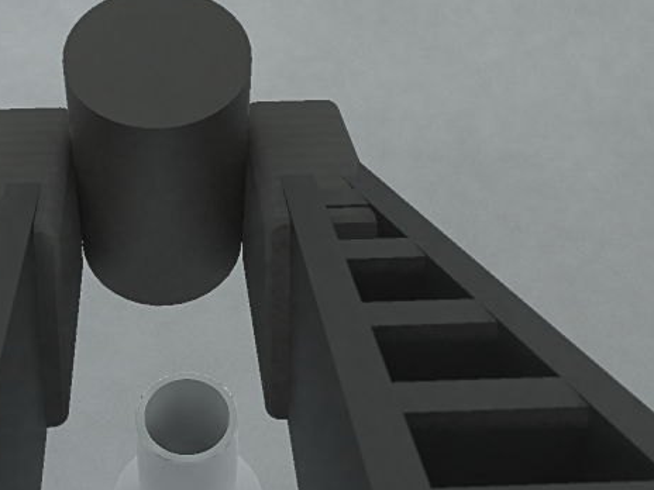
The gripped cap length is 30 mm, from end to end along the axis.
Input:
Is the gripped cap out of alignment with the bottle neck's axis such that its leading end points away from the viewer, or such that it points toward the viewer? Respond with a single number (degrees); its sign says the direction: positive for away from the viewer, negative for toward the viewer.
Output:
4.8
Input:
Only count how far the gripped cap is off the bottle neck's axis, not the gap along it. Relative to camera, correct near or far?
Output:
Near
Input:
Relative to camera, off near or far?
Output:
Far
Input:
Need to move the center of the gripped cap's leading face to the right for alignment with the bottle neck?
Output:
yes
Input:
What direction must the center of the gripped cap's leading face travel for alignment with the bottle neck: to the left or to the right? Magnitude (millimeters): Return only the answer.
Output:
right, 2.5 mm
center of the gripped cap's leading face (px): [162, 237]
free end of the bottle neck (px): [186, 416]
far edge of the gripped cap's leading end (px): [161, 173]
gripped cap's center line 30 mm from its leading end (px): [157, 55]
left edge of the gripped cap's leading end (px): [82, 239]
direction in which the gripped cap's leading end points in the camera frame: [0.00, 0.68, 0.73]
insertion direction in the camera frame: [0.01, 0.74, 0.67]
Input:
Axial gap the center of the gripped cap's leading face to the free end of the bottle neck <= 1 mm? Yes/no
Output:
no
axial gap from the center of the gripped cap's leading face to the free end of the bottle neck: 32.4 mm
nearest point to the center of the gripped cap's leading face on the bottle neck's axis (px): [185, 255]
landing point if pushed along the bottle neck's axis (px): [167, 398]
